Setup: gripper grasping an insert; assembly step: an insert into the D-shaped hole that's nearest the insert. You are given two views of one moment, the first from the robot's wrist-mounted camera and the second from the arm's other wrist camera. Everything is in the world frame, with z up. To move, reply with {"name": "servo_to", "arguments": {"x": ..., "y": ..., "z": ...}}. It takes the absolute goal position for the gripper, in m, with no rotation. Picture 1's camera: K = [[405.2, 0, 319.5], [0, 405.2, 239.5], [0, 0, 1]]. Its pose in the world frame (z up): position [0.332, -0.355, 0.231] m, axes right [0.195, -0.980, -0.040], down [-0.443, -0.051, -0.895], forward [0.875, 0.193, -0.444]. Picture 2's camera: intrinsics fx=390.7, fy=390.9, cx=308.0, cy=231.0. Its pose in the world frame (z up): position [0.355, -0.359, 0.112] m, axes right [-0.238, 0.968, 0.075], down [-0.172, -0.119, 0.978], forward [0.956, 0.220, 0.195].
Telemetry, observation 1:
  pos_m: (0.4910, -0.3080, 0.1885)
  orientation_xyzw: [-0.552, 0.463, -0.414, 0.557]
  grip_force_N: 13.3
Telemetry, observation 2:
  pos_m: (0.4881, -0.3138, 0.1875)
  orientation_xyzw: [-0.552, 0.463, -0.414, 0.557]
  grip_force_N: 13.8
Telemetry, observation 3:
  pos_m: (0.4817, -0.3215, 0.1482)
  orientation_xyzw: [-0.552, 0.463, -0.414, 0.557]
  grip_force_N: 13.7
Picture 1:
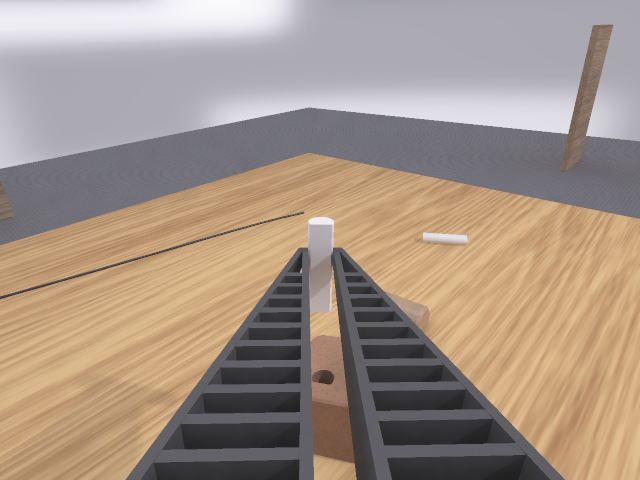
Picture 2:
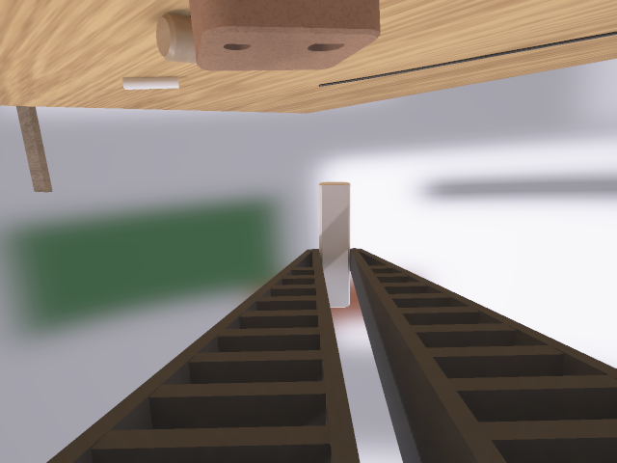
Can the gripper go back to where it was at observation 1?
{"name": "servo_to", "arguments": {"x": 0.4910, "y": -0.3080, "z": 0.1885}}
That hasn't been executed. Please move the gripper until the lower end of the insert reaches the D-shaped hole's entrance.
{"name": "servo_to", "arguments": {"x": 0.4816, "y": -0.3215, "z": 0.1065}}
